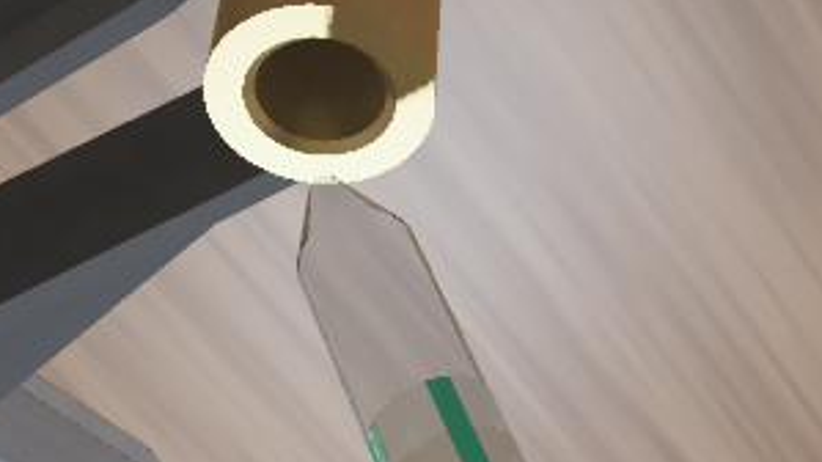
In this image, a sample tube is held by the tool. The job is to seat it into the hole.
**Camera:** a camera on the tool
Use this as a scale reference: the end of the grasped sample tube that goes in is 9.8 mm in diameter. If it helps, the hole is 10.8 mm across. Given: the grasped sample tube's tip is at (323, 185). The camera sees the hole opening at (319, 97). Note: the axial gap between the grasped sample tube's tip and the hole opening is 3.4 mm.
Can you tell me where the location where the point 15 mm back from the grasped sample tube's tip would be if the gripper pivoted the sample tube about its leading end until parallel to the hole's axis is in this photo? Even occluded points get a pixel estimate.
(307, 317)

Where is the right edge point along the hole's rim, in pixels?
(385, 106)

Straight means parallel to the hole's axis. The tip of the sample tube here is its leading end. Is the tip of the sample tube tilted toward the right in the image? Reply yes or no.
no

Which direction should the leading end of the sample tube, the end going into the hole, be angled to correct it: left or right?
right

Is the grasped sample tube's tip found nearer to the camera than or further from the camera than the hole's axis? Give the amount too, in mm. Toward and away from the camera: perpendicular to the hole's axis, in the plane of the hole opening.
6.4 mm further

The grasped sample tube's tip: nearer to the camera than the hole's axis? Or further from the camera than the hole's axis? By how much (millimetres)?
6.4 mm further

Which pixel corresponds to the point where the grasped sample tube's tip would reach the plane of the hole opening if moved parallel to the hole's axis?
(326, 158)

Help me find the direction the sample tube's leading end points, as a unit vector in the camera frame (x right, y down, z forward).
[-0.37, -0.66, 0.66]

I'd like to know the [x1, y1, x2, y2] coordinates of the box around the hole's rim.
[253, 45, 385, 147]
